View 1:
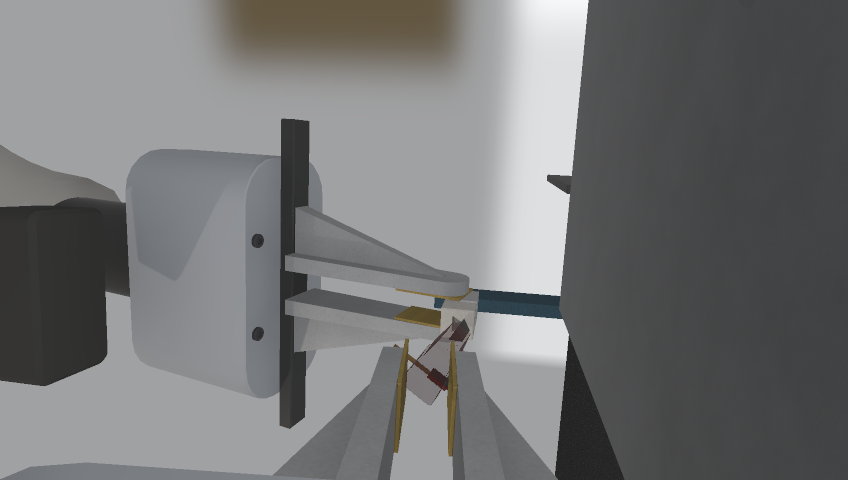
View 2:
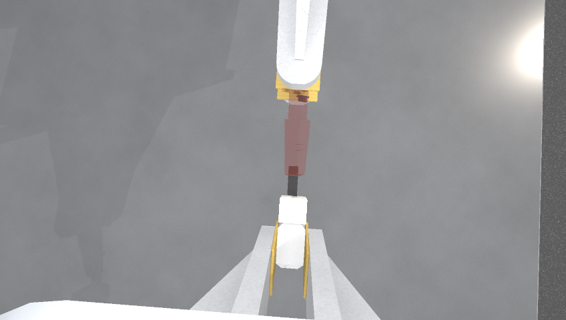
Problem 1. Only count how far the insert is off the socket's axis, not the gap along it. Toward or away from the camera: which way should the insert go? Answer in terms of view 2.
Toward the camera
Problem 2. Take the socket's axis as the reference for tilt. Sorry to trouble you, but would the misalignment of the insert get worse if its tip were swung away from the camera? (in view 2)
Yes
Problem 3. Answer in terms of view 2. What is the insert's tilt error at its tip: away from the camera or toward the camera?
The tip is off by 8° away from the camera.
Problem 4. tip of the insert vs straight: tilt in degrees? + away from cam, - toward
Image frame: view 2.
+8°
